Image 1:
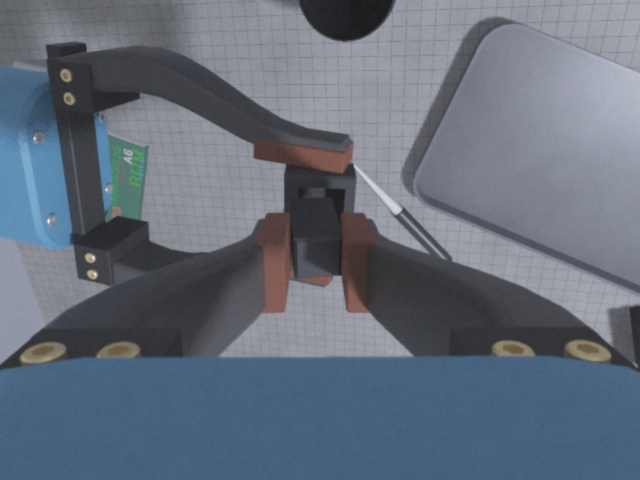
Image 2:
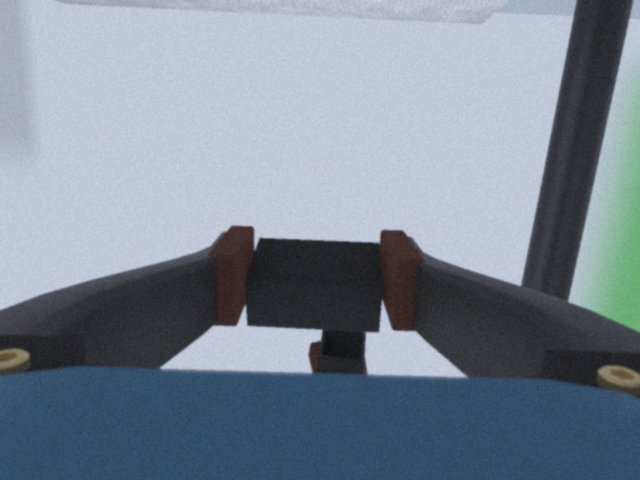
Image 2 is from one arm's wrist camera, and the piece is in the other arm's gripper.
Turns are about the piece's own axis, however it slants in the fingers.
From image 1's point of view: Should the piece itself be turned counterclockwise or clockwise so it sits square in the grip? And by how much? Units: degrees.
0 degrees

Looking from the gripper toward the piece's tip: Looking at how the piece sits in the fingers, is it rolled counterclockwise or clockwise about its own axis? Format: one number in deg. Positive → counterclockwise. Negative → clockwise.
0
